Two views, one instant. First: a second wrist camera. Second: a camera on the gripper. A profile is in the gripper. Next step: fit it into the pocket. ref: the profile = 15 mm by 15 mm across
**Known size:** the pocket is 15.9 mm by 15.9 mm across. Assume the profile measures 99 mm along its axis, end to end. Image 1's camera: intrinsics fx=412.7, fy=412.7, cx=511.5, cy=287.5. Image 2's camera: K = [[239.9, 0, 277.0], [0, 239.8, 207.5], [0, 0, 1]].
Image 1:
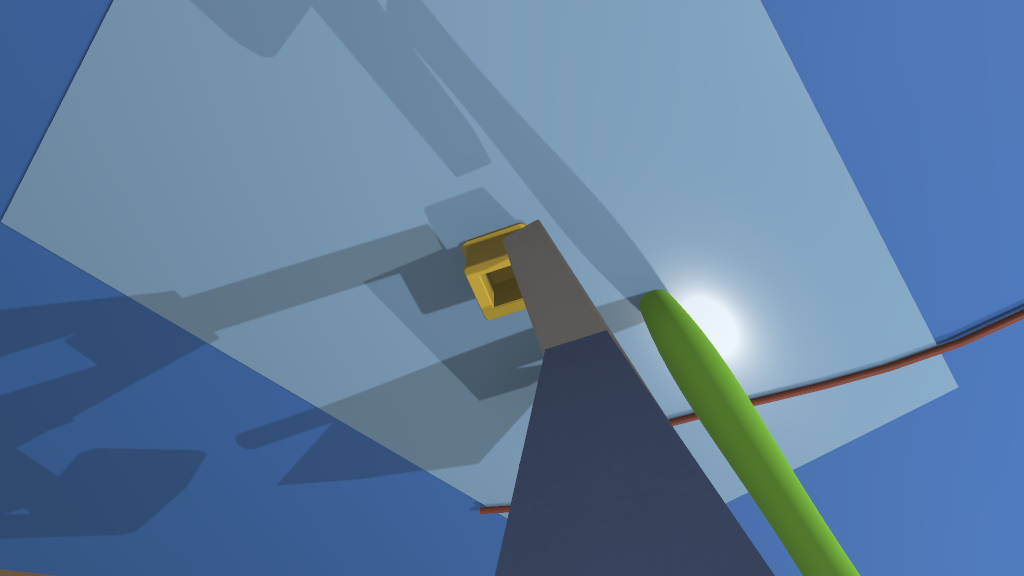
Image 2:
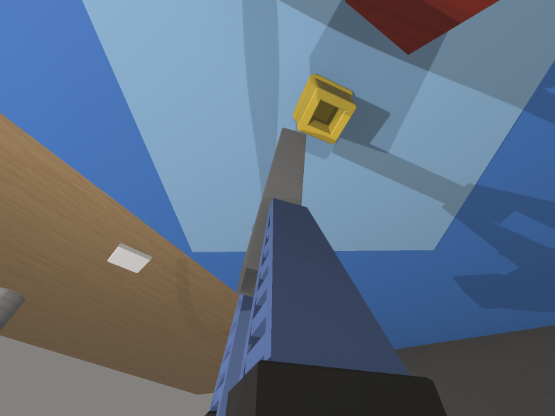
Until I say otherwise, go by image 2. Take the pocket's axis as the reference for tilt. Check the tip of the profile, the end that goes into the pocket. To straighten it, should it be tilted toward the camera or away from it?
Toward the camera
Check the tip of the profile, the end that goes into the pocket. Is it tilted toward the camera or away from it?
Away from it
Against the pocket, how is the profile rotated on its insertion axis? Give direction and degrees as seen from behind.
Anticlockwise 9.0°
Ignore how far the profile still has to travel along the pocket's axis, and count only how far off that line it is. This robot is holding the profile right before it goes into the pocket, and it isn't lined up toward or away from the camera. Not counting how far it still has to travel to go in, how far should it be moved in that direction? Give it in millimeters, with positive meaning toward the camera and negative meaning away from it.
+5 mm
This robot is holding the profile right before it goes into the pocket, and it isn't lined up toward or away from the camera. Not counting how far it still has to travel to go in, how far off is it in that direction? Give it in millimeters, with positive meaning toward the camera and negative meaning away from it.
-5 mm
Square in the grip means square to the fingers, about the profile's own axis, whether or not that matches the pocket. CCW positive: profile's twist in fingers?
+6.8°
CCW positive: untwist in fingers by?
-6.8°
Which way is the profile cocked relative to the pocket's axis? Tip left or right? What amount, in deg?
5.0° right
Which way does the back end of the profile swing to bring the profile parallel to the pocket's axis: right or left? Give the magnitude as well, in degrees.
5.0° right
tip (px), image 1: (529, 246)
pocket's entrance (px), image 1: (505, 286)
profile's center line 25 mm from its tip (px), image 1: (544, 276)
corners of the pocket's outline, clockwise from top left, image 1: (480, 276), (518, 263), (530, 296), (494, 307)
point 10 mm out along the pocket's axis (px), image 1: (506, 299)
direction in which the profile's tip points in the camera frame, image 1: [-0.15, -0.46, 0.87]
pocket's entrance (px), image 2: (326, 118)
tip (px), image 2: (291, 142)
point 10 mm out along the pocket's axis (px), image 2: (328, 125)
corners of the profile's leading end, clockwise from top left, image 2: (282, 127), (306, 134), (299, 156), (276, 150)
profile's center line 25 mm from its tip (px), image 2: (287, 162)
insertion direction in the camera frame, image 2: [0.02, -0.67, 0.74]
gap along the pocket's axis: 10 mm
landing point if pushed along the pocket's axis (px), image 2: (290, 135)
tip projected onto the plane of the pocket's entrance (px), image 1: (527, 235)
